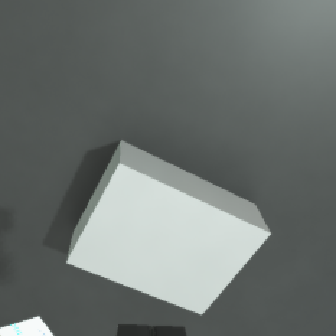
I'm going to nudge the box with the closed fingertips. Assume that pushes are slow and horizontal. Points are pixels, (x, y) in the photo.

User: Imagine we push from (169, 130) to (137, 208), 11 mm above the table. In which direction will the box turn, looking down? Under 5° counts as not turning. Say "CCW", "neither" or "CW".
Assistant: CCW

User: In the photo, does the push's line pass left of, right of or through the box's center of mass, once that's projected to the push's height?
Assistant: Left of it

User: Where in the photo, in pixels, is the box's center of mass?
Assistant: (163, 232)
